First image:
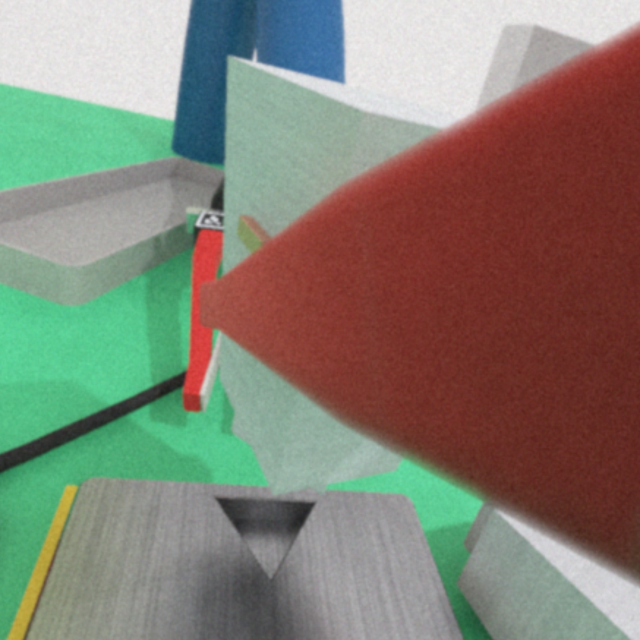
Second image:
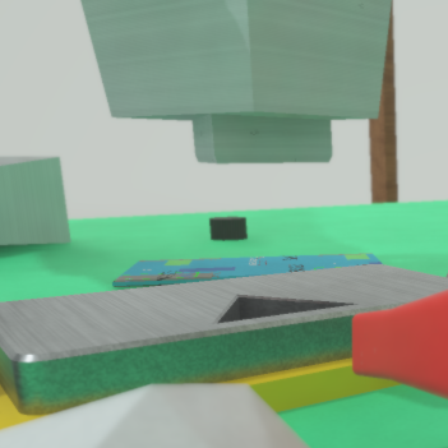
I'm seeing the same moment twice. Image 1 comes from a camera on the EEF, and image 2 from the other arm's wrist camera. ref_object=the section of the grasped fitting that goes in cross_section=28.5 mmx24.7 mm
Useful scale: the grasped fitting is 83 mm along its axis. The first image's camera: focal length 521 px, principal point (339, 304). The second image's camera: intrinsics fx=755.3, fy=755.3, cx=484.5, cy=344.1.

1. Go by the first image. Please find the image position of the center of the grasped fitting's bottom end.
(295, 448)
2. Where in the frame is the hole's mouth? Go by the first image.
(268, 522)
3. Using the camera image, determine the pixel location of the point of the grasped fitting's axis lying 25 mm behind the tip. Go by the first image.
(317, 364)
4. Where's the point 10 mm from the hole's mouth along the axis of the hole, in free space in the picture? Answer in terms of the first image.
(275, 496)
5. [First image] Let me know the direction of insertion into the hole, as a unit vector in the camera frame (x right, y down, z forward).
[-0.24, 0.88, 0.41]
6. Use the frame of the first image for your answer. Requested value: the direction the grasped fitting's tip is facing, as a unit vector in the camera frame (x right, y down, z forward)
[-0.24, 0.88, 0.41]
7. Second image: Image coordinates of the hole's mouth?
(270, 306)
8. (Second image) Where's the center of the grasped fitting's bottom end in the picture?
(249, 162)
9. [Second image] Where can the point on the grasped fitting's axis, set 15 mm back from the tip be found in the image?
(243, 80)
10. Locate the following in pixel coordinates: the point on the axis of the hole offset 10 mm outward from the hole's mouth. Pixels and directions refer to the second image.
(267, 257)
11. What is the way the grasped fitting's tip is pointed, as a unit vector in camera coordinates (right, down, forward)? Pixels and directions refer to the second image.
[0.00, 0.97, 0.24]
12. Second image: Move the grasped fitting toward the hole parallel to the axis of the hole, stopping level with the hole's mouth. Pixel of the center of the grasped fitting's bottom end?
(260, 306)
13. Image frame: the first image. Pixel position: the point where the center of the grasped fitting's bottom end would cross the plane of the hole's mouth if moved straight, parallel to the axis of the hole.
(273, 527)
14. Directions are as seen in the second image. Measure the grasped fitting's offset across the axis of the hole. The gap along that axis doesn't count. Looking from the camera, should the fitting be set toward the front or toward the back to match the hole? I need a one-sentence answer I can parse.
It should be set toward the front.
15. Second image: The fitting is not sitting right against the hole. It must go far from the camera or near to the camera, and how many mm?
Near to the camera, by 1 mm.
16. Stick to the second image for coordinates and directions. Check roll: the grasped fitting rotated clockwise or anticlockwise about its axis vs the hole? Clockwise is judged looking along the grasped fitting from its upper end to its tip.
anticlockwise
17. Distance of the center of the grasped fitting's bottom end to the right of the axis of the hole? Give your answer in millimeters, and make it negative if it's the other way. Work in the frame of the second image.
-2
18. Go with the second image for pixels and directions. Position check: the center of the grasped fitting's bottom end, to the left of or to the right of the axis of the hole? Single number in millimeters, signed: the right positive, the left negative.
-2
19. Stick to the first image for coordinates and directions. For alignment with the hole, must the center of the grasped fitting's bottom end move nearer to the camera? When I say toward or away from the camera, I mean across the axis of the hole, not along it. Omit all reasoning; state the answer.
no
